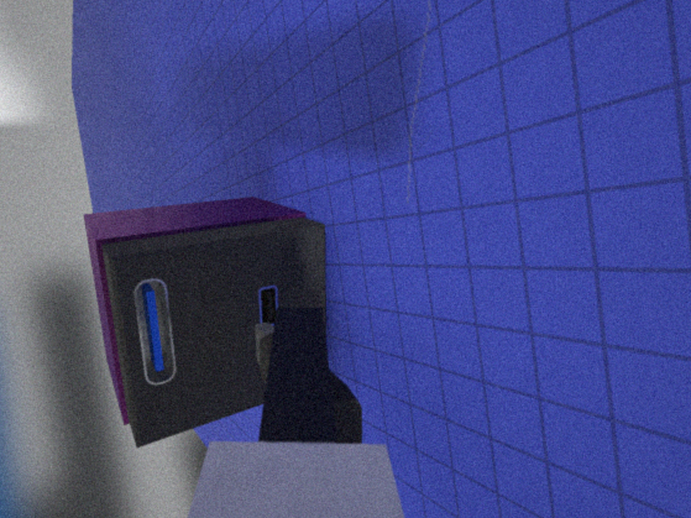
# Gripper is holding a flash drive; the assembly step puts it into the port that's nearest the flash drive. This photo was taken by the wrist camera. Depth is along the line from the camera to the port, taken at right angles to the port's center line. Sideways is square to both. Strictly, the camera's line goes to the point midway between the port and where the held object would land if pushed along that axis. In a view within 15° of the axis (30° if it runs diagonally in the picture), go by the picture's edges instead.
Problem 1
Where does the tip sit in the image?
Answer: [262, 341]
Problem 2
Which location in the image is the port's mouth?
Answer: [268, 306]
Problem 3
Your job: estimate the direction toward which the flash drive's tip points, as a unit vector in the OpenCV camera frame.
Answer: [-0.38, -0.15, 0.91]
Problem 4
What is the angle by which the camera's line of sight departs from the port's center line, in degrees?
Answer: 33°
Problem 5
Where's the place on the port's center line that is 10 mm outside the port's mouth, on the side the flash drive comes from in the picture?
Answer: [282, 317]
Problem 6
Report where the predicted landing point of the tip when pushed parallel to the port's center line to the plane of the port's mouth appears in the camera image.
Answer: [251, 330]
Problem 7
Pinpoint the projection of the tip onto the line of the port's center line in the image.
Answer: [281, 316]
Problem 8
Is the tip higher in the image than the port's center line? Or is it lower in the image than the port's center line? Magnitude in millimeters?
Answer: lower, 9.5 mm
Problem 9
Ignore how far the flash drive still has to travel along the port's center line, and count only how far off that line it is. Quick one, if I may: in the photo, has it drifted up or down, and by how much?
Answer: Down, 9.5 mm
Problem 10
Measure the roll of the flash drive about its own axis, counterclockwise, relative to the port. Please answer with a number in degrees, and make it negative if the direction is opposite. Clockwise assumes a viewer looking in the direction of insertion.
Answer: -2
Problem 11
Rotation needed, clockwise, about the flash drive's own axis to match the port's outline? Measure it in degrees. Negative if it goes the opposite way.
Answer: -2
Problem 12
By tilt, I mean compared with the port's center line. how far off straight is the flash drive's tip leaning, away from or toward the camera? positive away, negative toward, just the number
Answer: +8°
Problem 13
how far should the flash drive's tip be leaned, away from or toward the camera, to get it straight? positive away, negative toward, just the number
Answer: -8°
